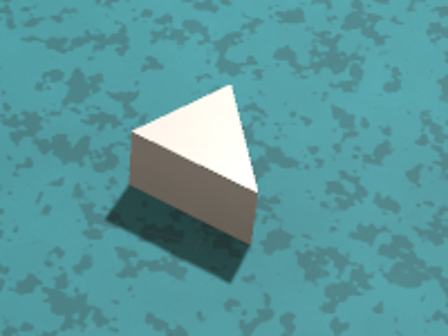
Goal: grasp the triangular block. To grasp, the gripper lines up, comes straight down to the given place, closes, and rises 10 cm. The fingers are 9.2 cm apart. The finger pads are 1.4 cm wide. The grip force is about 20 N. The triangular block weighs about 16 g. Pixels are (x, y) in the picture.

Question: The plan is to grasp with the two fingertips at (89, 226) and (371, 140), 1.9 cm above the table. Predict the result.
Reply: It's held firmly, and lifts cleanly.
